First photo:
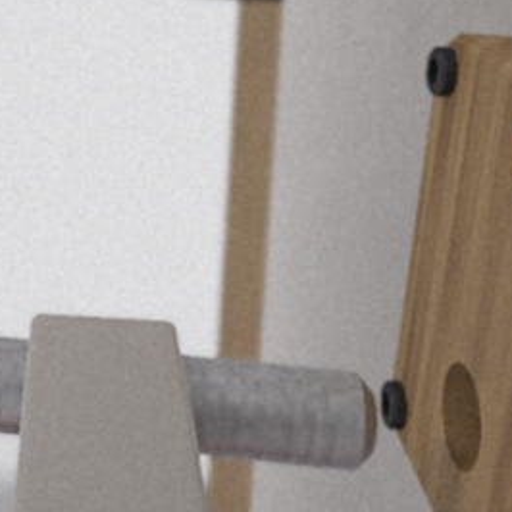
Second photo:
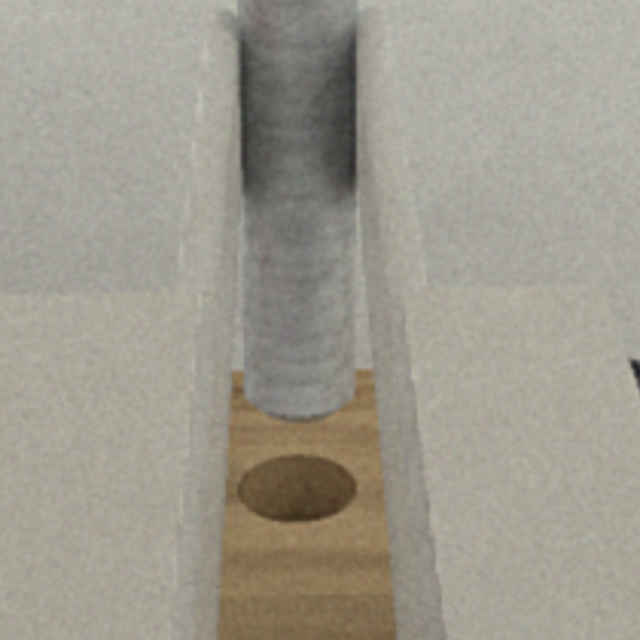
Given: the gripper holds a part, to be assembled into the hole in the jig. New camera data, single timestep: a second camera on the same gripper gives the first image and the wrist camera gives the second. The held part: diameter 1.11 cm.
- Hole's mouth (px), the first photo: (460, 416)
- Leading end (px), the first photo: (370, 422)
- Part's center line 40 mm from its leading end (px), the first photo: (32, 387)
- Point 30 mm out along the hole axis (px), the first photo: (211, 402)
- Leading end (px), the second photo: (299, 406)
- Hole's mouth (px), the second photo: (297, 487)
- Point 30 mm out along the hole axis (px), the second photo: (292, 230)
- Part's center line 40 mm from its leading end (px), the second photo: (298, 24)
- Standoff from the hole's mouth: 11.7 mm
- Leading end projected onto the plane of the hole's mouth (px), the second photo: (301, 504)
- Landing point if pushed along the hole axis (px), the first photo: (469, 428)
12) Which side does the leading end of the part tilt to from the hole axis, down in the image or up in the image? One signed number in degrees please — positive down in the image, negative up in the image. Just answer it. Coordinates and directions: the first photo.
3
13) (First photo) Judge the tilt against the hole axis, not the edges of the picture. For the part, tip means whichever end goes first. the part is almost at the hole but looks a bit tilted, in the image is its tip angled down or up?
its tip is angled down.
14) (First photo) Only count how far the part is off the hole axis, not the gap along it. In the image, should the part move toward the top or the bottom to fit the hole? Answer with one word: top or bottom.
top
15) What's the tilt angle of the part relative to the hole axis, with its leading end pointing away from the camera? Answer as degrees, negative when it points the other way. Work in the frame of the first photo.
-3
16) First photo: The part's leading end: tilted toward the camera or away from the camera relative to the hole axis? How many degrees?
Toward, 3 degrees
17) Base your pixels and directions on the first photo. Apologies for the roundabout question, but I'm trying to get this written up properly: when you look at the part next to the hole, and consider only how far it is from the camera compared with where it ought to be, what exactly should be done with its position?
Move it farther from the camera
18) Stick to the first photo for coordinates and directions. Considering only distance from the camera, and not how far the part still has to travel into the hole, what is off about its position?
It is too close to the camera
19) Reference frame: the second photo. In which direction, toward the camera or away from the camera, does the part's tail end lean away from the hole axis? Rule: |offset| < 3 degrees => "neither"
Away
